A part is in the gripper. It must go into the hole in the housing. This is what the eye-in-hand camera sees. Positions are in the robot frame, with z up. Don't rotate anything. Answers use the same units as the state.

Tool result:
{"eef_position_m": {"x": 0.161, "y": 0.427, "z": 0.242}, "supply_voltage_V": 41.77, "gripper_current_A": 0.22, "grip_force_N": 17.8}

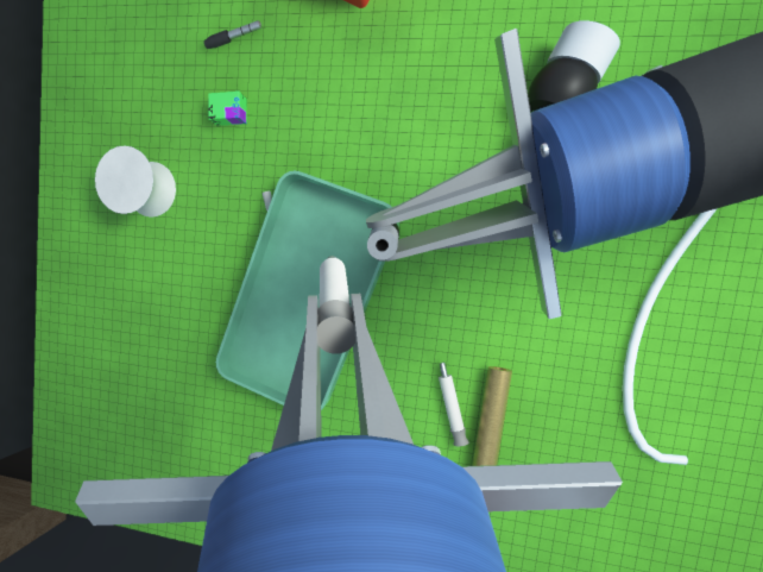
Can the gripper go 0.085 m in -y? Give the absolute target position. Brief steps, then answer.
Now at {"x": 0.161, "y": 0.427, "z": 0.242}
Move by {"x": 0.000, "y": -0.085, "z": 0.000}
x: 0.161 + 0.000 = 0.161
y: 0.427 - 0.085 = 0.342
z: 0.242 + 0.000 = 0.242
Answer: {"x": 0.161, "y": 0.342, "z": 0.242}
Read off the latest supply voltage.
41.77 V
